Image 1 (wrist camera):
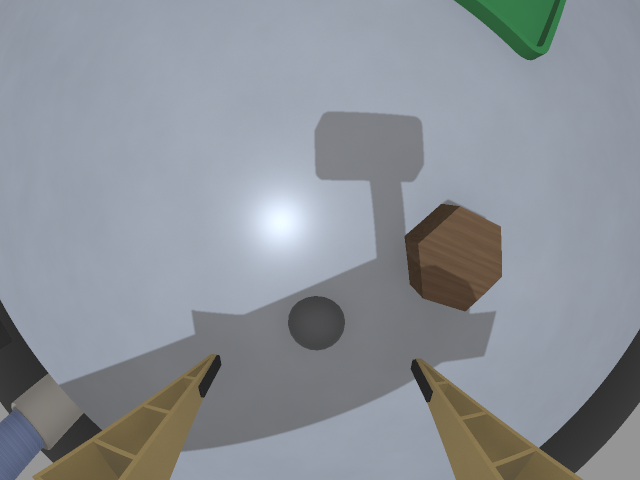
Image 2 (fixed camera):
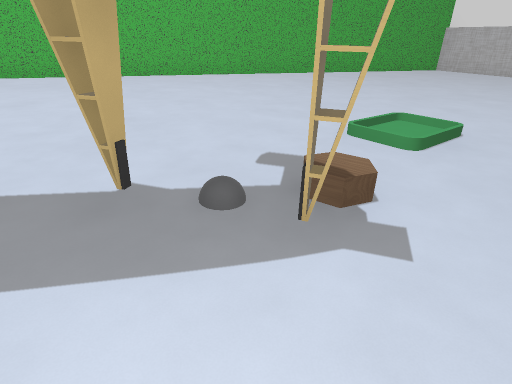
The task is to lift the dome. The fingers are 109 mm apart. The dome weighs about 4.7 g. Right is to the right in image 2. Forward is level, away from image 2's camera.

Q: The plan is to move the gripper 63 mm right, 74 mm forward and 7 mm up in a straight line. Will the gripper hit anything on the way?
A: Yes.
